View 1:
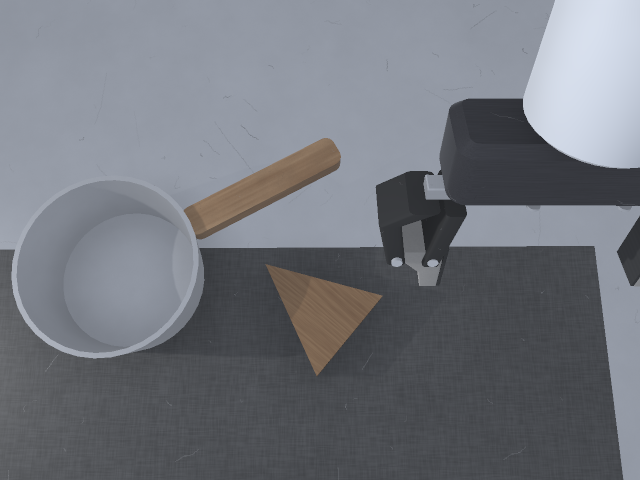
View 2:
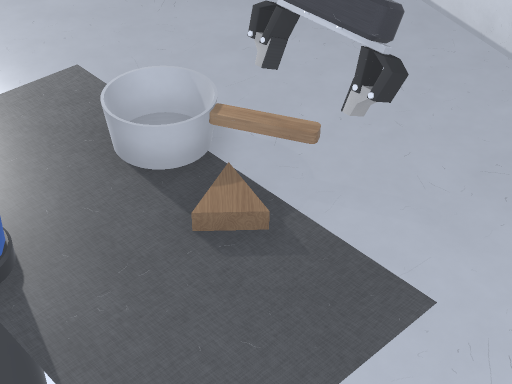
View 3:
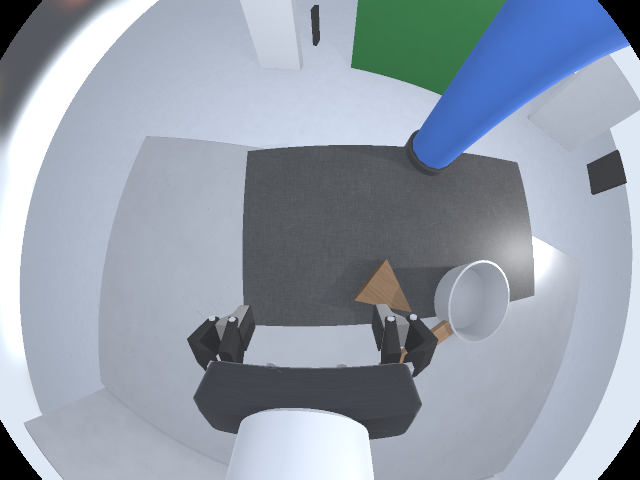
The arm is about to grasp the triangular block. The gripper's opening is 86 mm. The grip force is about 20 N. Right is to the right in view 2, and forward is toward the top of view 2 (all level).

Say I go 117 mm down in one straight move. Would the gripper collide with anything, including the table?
No.
